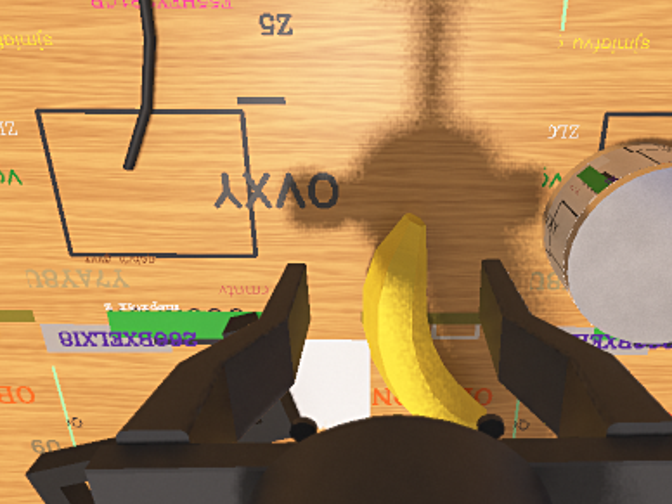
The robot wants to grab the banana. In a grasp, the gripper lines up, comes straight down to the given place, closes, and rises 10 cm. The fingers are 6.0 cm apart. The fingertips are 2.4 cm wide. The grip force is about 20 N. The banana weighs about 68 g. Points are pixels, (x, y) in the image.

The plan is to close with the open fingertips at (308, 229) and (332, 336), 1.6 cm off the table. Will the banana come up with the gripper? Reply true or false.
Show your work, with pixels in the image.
Way in: clear.
Between the pads: nothing. They close 0.5 cm to the side of it.
Answer: false
